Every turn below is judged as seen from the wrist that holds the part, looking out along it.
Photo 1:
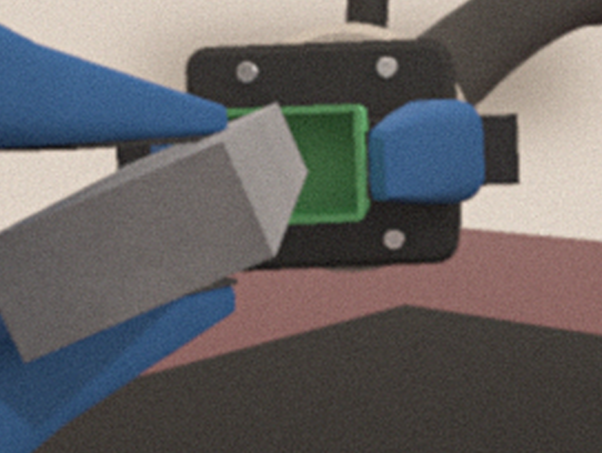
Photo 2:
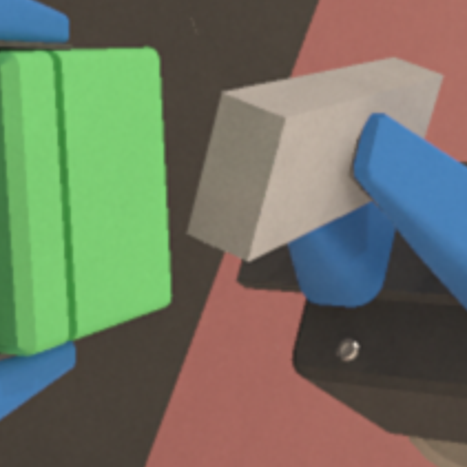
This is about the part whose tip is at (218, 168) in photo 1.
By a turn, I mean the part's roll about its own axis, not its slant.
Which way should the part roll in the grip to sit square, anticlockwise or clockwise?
Clockwise
